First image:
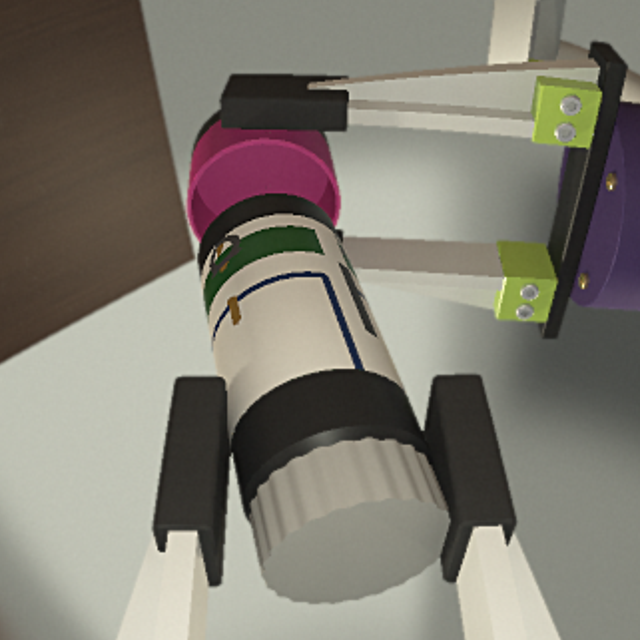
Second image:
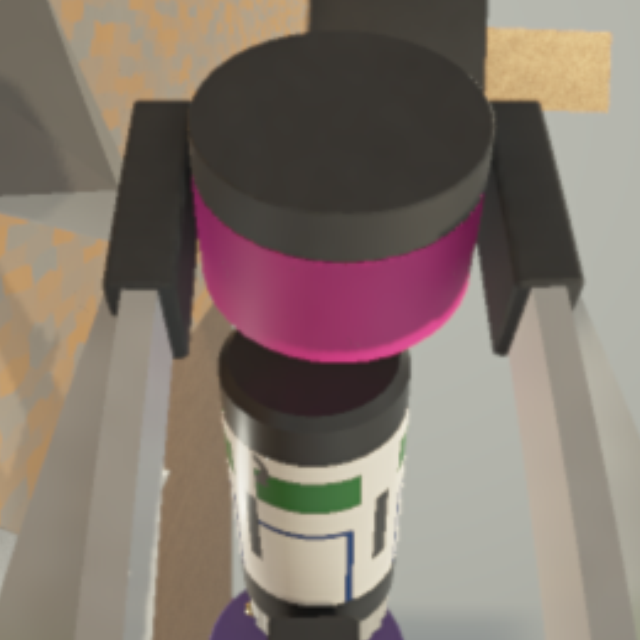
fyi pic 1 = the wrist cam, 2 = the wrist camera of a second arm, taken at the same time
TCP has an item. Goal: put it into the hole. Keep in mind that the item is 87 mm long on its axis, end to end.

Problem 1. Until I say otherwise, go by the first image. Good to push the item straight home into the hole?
No. Swing the item's back end 8 deg left, pivoting on its leading end. Move the item 3 mm away from the camera. Then push it straight in.
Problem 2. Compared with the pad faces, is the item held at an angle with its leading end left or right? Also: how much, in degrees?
left, 12 deg
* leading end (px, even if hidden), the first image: [267, 249]
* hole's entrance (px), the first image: [264, 208]
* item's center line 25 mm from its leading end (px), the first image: [286, 314]
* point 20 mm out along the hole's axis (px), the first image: [266, 249]
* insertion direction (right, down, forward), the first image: [-0.09, -0.67, 0.73]
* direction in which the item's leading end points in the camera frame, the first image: [-0.22, -0.68, 0.70]
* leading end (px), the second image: [314, 353]
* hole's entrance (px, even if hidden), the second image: [336, 257]
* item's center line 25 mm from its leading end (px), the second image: [315, 442]
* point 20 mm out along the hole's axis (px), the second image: [333, 336]
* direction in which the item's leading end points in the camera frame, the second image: [-0.01, -0.88, -0.47]
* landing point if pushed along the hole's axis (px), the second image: [315, 258]
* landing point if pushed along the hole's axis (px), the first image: [264, 198]
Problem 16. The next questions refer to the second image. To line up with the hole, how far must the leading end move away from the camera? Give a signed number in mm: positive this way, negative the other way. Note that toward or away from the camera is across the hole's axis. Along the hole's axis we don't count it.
0
